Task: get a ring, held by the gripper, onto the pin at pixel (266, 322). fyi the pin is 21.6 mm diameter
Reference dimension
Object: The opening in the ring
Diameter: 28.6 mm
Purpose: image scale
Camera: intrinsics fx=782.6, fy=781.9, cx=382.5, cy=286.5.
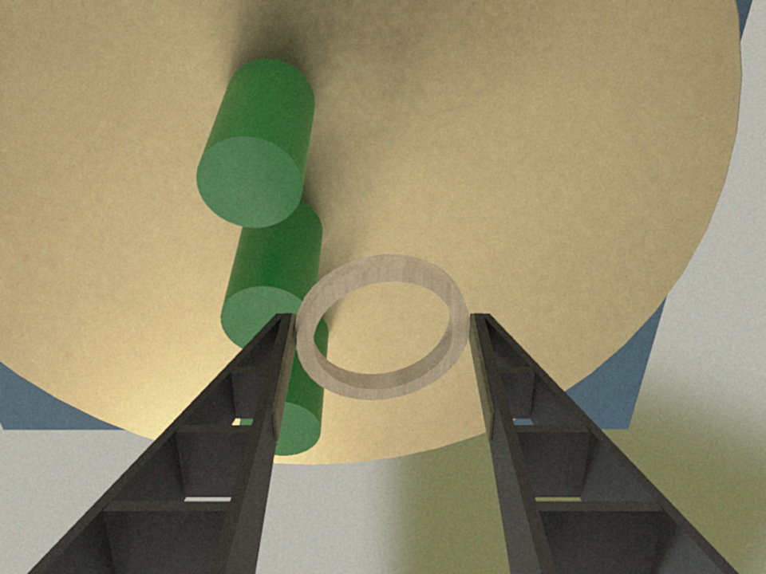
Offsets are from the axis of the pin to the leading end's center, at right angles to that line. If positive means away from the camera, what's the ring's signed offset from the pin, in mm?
-18 mm
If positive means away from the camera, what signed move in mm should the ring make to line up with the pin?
+18 mm
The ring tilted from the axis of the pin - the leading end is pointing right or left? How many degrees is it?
Left, 9 deg
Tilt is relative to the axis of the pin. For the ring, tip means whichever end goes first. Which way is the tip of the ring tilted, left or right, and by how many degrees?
Left, 9 degrees
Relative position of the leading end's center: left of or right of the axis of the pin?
Right
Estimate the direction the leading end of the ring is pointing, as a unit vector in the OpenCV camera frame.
[-0.15, -0.61, 0.78]
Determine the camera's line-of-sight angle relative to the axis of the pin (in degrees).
42 deg
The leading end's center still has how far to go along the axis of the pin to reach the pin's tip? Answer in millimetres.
17 mm
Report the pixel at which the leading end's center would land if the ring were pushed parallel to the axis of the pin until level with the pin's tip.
(381, 272)
